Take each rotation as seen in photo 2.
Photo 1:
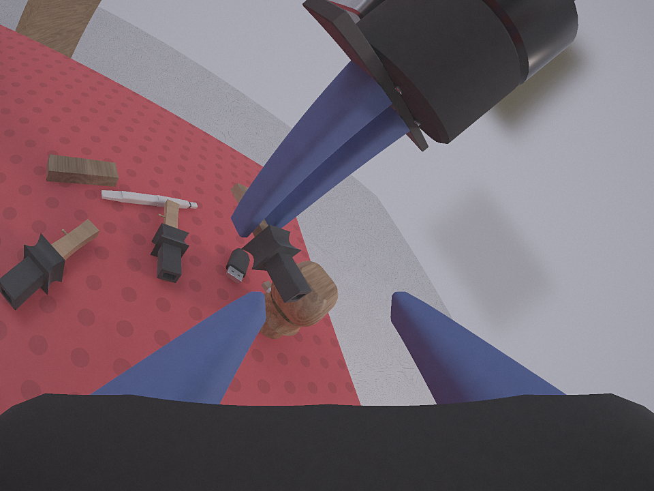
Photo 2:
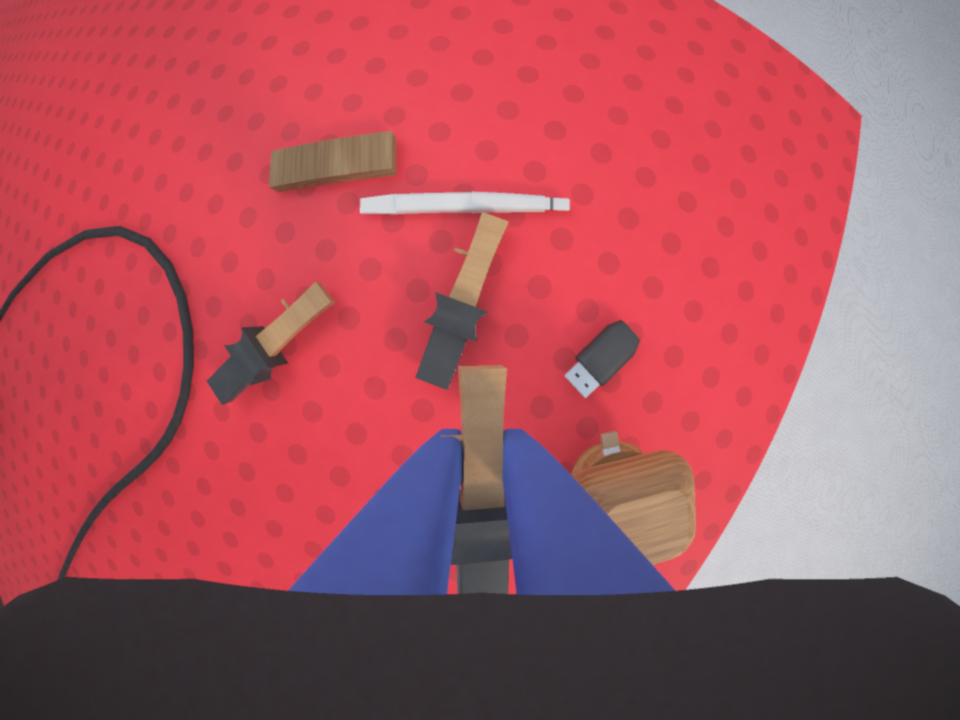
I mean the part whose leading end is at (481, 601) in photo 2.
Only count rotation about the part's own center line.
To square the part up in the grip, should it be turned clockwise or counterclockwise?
clockwise
